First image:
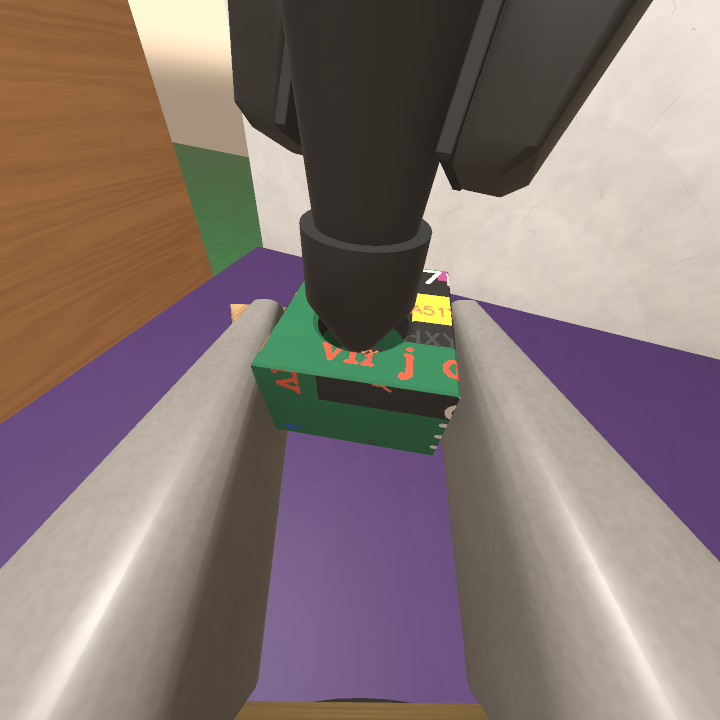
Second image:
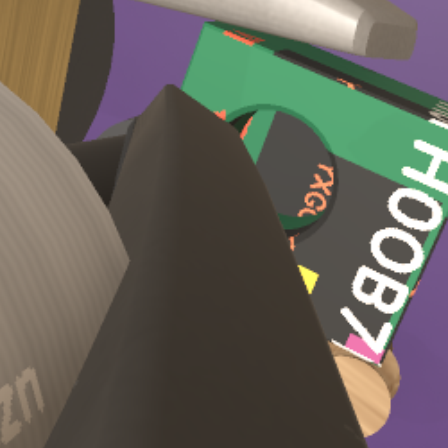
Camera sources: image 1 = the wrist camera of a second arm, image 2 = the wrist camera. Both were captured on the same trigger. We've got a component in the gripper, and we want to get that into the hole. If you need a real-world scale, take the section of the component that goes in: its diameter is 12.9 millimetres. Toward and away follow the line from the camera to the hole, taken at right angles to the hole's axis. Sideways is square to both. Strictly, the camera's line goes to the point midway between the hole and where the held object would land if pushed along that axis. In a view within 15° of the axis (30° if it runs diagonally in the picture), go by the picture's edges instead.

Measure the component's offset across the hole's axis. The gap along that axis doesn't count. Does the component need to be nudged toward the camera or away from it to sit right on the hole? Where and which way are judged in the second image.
Toward it
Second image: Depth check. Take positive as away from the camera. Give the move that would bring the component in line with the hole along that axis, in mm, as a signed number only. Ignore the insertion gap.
-4.7
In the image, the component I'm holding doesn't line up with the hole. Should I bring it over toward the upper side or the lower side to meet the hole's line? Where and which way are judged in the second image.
lower
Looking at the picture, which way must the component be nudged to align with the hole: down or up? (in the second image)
Down
